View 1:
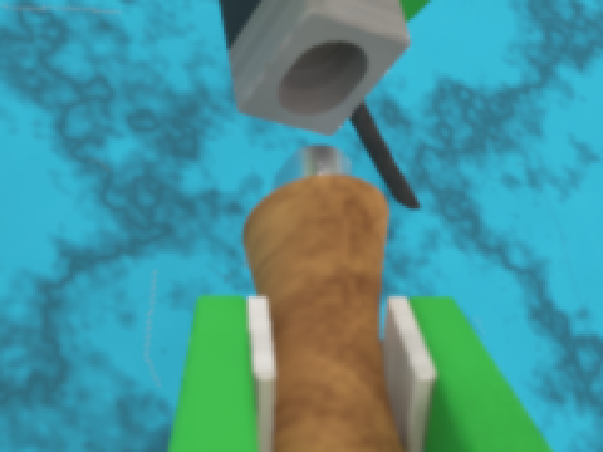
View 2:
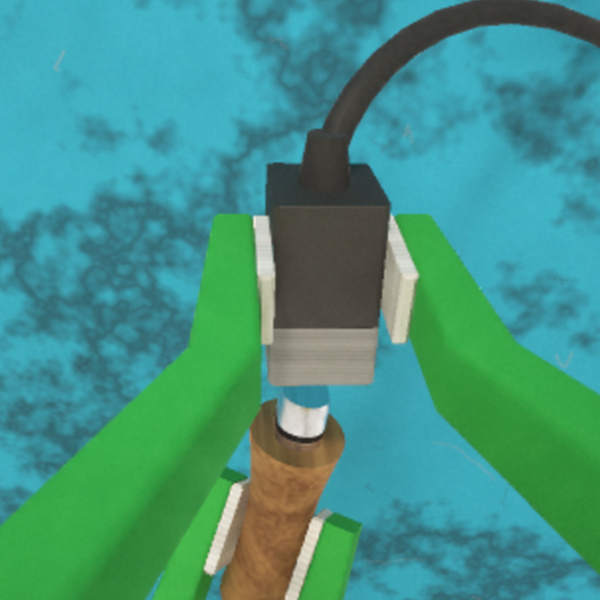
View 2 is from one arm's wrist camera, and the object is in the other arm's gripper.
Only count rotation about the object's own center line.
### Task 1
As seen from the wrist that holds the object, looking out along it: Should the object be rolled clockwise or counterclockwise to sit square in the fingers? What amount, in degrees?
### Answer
counterclockwise, 26°
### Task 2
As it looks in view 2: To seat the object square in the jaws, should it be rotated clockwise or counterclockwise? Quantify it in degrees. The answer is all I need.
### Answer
clockwise, 26°
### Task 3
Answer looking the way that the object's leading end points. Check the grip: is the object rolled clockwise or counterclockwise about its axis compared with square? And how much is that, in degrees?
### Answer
clockwise, 26°
